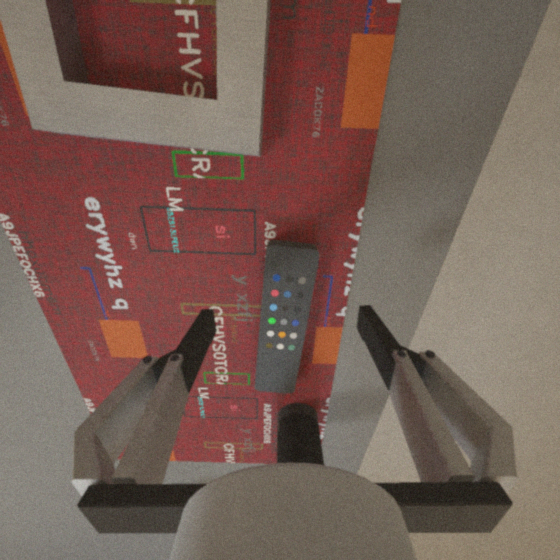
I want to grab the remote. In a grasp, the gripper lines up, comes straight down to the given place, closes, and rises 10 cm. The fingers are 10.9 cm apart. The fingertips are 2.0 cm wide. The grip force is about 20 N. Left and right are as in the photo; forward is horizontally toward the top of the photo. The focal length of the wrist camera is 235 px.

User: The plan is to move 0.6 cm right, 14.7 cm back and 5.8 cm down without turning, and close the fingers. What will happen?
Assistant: A finger catches its edge, and pushes it aside.
